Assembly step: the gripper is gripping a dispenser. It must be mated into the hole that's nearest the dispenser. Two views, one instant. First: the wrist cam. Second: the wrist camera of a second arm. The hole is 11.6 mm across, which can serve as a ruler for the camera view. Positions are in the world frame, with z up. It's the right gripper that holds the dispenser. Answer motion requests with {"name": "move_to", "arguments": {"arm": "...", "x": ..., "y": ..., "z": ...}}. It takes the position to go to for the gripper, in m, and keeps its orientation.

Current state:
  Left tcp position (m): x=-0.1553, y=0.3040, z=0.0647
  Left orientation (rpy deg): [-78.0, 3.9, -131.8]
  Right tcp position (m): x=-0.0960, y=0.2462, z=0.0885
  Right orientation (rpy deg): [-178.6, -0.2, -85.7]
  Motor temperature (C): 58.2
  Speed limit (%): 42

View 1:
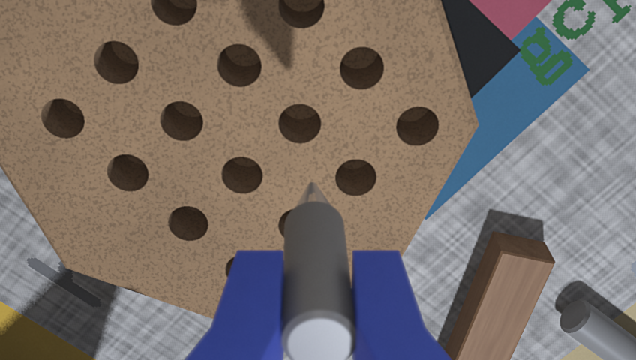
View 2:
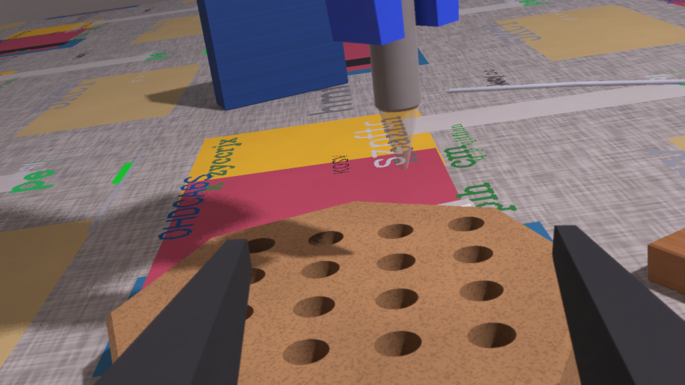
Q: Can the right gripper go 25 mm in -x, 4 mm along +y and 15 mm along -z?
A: {"name": "move_to", "arguments": {"arm": "right", "x": -0.1210, "y": 0.2502, "z": 0.0735}}
